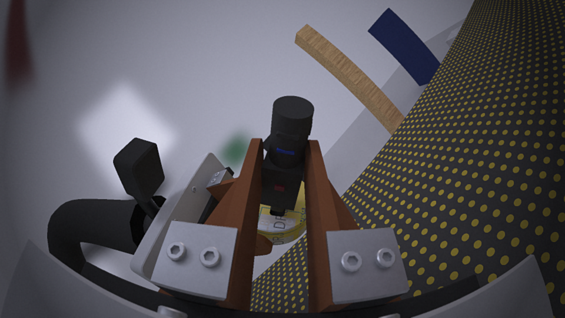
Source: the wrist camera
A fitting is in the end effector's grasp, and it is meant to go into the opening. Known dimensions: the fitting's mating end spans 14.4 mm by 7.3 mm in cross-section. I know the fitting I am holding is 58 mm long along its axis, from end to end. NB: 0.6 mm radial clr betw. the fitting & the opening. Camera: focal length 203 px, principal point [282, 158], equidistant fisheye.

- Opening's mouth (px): [278, 205]
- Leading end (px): [278, 201]
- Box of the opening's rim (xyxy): [268, 194, 288, 217]
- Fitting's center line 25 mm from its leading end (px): [283, 169]
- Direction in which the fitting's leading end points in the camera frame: [-0.11, 0.75, 0.65]
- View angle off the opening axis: 38°
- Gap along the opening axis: 3.3 mm
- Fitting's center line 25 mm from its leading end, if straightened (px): [279, 168]
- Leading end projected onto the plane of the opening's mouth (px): [278, 205]

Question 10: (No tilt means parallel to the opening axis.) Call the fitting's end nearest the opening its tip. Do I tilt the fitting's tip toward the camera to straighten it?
Yes.

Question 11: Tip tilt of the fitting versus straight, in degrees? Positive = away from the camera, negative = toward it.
+2°

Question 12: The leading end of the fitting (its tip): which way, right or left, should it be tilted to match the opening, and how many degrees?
Right, 5°

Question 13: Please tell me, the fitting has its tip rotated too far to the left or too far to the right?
Too far to the left.

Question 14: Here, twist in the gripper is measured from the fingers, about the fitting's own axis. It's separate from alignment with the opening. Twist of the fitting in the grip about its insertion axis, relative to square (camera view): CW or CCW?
CW
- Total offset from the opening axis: 0.0 mm
